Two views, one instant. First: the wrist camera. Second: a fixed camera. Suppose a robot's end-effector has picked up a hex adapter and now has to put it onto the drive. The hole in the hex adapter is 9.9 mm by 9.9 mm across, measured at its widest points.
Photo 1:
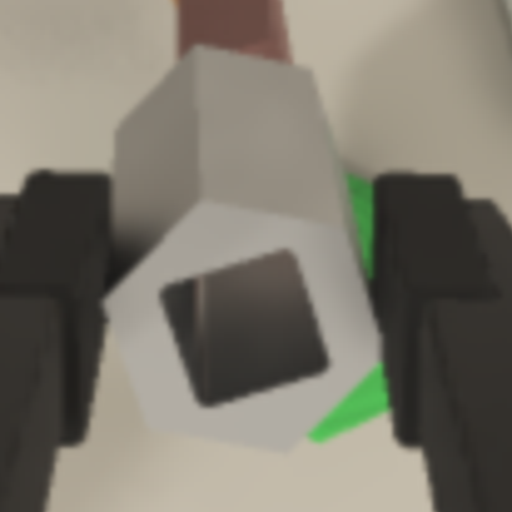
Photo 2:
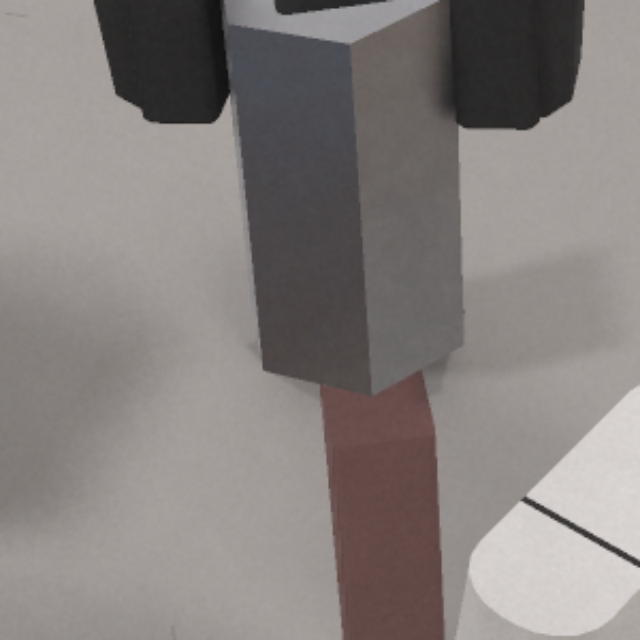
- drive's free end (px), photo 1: (241, 100)
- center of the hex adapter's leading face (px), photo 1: (230, 150)
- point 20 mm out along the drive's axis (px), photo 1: (250, 190)
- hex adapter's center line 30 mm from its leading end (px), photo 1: (242, 292)
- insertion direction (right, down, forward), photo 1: [-0.05, -0.31, 0.95]
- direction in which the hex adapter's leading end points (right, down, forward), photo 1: [-0.04, -0.27, 0.96]
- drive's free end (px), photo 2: (376, 405)
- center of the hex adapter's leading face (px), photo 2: (355, 323)
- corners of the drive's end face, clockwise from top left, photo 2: (318, 376), (419, 362), (436, 434), (331, 448)
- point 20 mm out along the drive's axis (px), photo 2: (365, 241)
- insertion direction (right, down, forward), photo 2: [0.14, 0.73, 0.67]
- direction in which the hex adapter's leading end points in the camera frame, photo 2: [0.13, 0.76, 0.63]
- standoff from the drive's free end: 11 mm
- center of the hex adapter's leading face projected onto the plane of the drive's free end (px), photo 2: (361, 407)
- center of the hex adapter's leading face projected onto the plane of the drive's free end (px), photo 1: (227, 104)
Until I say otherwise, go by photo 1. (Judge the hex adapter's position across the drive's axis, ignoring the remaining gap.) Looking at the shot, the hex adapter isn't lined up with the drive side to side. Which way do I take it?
Right
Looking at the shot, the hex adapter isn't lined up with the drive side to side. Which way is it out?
Left
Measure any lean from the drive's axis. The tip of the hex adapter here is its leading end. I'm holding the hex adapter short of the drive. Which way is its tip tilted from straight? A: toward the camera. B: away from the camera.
B
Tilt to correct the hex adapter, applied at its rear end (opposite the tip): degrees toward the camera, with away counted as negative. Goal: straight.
-3°
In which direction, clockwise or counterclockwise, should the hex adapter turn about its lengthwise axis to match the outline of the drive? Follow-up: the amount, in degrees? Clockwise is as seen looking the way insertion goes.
0°
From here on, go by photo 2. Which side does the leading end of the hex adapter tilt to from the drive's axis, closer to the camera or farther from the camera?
closer
